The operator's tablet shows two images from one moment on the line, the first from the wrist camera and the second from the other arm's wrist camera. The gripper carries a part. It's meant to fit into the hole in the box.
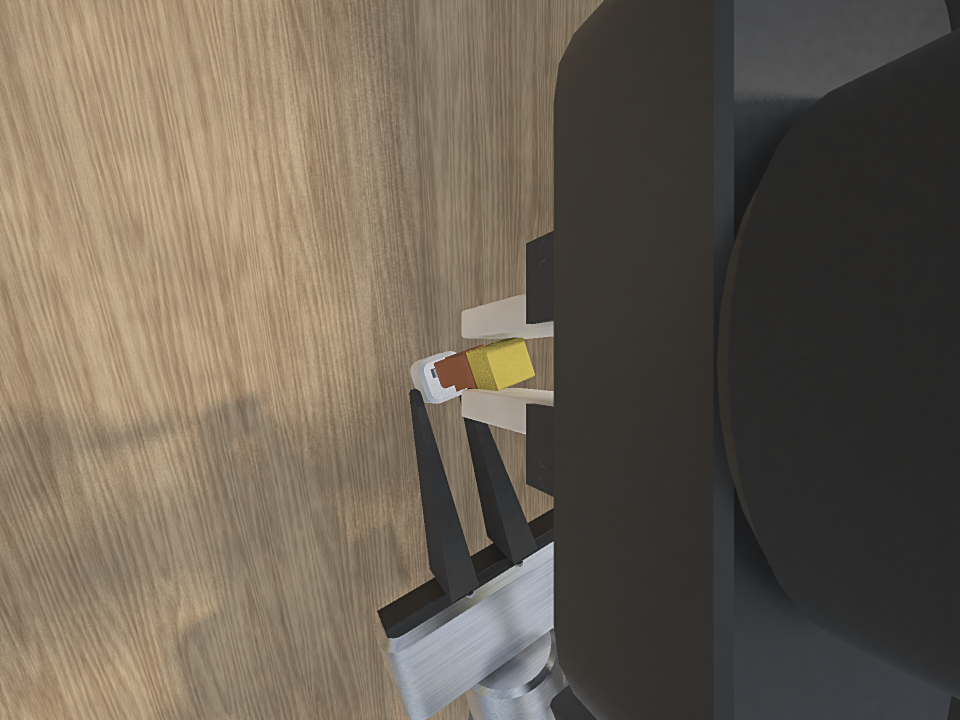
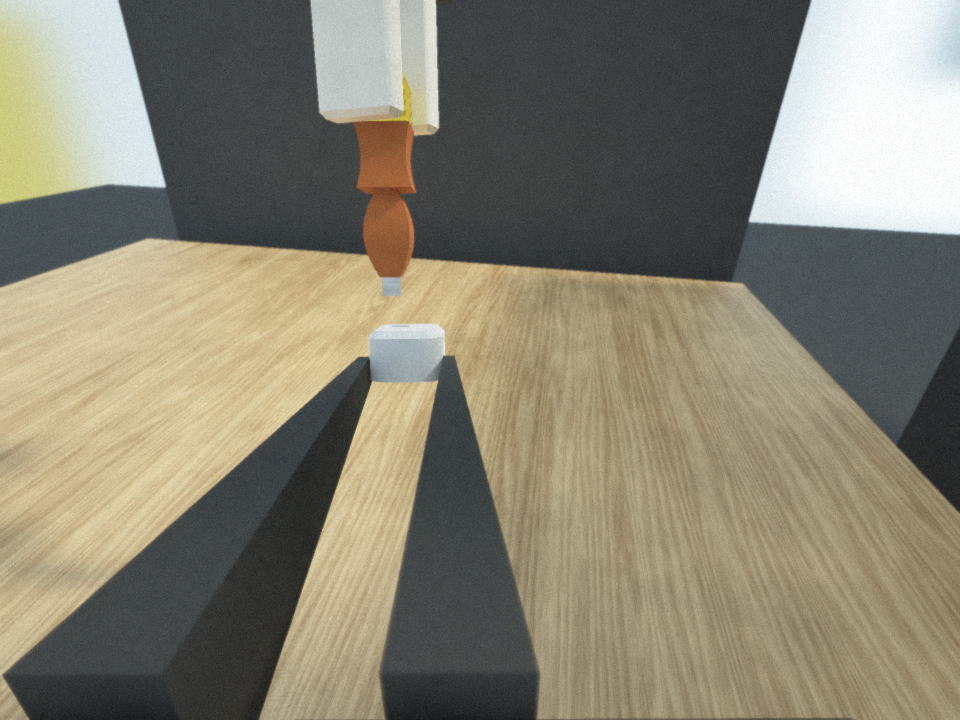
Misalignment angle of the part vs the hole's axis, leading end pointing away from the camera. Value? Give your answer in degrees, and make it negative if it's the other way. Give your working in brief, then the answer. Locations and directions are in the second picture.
Leading end at (392, 295)
50 mm back along its center line: (385, 136)
If it were straight, that would be at (385, 136)
The difference has a component of 0.0 px away from the camera
At about 0.8 px/mm, that's 0.0 / 0.8 = 0.0 mm
Its back end leans asin(0.0 / 50) = 0° that way
Answer: 0

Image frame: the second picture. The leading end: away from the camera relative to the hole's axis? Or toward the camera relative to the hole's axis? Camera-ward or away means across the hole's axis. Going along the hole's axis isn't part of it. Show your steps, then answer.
The second picture: leading end at (392, 295), hole at (400, 326)
The first picture: leading end at (439, 371), hole at (437, 371)
Let g be the gap along the axis, d the offset away from the second picture's camera, and s the offset to the right in the second picture
s ≈ -2.3 mm
In the second picture it looks 10.4 mm out along the axis: 0.99 g + 0.12 d = 10.4
In the first picture it looks 0.0 mm across the axis (down is positive): -0.93 d - 0.37 s = 0.0
Solving: g = 10.4 mm, d = 0.9 mm
Answer: away

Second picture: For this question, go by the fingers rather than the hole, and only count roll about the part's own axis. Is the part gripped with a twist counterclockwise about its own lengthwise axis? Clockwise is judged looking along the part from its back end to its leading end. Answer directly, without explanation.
yes

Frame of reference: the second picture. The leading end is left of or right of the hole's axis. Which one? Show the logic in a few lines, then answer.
Leading end at (392, 295), hole at (400, 326)
Gap along the axis ≈ 10.3 mm
Pushed straight in, it lands at (393, 326)
Its miss has a component of 6.8 px left
Scale that way ≈ 2.97 px/mm
Offset = 6.8 / 2.97 = 2.3 mm
Answer: left
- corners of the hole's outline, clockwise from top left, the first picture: (430, 369), (441, 365), (444, 374), (433, 378)
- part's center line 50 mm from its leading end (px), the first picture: (488, 365)
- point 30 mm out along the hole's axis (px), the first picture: (461, 368)
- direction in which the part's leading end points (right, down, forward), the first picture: [-0.40, 0.06, 0.92]
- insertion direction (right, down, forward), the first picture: [-0.40, 0.06, 0.92]
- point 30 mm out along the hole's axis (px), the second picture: (396, 235)
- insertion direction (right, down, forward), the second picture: [0.01, 0.98, 0.20]
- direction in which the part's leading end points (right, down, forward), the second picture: [0.01, 0.98, 0.20]
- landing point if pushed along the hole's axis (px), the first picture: (432, 372)
